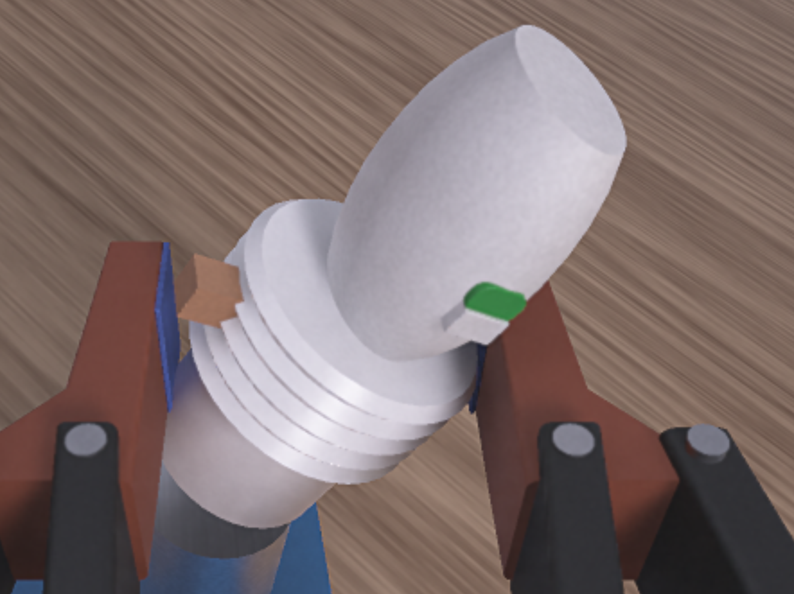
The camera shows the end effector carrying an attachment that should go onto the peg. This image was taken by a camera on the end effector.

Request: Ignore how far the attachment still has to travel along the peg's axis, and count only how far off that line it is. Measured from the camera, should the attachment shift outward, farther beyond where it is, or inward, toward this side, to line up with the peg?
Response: Inward
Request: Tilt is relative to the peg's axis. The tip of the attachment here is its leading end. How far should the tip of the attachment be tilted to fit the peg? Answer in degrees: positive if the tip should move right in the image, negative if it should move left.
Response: +22°
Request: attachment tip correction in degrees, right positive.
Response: 22
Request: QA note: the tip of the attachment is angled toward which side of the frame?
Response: Left
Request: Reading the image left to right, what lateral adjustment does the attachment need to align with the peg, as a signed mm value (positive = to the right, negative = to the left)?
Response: -1.2 mm
